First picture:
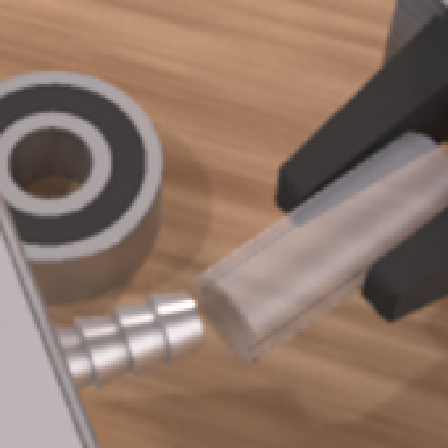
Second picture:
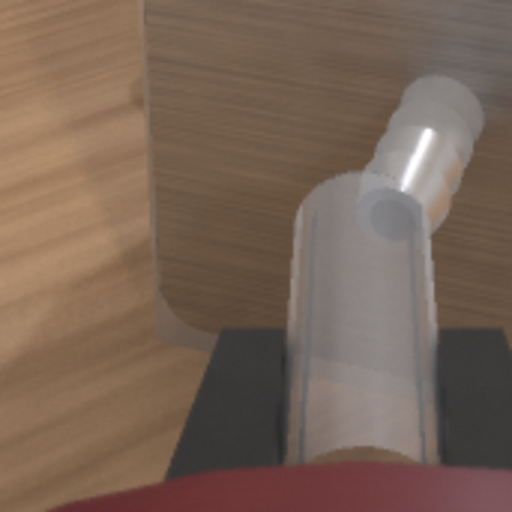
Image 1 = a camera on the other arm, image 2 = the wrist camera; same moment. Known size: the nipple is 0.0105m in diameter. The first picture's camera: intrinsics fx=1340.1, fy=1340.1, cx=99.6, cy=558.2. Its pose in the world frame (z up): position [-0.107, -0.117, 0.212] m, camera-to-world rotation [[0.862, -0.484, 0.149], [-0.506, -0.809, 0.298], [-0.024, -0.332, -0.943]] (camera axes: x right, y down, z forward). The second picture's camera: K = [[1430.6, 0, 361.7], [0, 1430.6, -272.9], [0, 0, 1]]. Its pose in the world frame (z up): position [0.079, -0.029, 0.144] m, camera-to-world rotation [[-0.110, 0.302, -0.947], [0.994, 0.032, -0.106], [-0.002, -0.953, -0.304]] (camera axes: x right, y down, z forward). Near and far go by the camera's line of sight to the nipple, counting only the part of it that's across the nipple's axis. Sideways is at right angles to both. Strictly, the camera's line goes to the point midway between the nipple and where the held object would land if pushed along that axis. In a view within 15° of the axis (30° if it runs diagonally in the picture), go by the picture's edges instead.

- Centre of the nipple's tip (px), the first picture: (193, 319)
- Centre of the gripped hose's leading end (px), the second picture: (362, 228)
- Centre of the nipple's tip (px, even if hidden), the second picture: (392, 220)
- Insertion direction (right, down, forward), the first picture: [-0.94, 0.32, -0.09]
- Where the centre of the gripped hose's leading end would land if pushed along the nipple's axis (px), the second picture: (372, 207)
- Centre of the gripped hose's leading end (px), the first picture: (225, 320)
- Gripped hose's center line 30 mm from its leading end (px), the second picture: (362, 446)
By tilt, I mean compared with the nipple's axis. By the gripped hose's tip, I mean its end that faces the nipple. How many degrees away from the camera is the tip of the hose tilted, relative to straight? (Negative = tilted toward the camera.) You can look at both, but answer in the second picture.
7.1°
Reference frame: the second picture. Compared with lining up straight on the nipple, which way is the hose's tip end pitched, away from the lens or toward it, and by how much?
Away from the lens, 7.1°
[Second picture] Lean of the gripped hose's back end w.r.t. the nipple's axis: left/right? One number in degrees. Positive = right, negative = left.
15.9
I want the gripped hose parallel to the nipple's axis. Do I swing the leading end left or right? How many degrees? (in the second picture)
Right, 15.9°
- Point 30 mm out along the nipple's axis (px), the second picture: (298, 423)
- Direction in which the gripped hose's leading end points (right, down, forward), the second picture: [0.00, -0.29, 0.96]
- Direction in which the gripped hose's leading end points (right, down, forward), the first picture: [-0.80, 0.58, -0.17]
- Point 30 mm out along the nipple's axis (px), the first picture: (391, 255)
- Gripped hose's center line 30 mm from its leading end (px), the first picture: (390, 206)
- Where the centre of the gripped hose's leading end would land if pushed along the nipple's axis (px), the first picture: (199, 329)
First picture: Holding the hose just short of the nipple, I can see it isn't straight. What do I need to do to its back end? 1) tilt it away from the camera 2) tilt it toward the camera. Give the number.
2
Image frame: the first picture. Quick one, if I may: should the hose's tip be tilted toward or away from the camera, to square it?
Away
